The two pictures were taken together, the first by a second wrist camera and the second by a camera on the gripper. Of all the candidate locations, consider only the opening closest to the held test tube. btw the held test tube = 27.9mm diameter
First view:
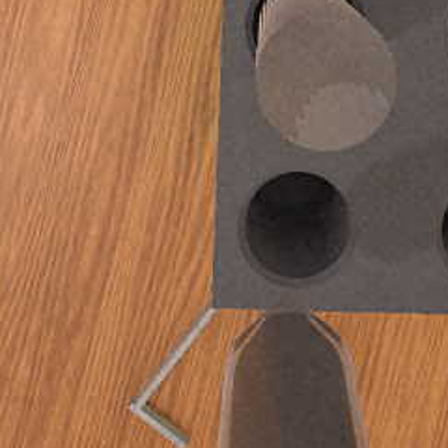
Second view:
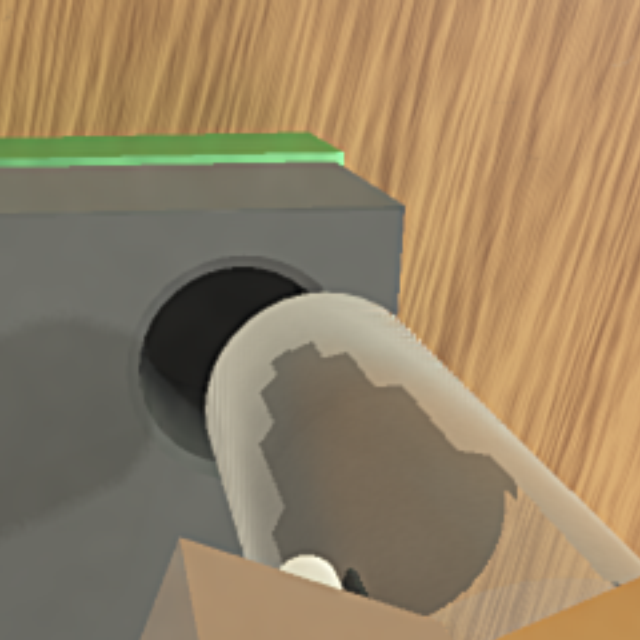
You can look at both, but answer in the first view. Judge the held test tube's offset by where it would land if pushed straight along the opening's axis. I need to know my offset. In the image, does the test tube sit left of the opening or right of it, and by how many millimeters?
Left of it, 5.2 mm
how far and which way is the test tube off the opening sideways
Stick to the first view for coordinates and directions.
5.2 mm left
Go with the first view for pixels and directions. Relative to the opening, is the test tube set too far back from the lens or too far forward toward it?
Too far back from the lens, 7.3 mm.
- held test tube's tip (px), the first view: [285, 309]
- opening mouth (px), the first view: [297, 227]
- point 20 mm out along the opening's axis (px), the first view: [301, 261]
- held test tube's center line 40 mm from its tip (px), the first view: [291, 428]
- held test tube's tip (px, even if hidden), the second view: [292, 361]
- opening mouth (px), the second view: [239, 370]
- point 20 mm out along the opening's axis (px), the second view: [253, 402]
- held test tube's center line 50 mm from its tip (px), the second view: [353, 465]
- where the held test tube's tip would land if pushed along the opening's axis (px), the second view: [268, 320]
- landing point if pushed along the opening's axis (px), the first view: [282, 254]
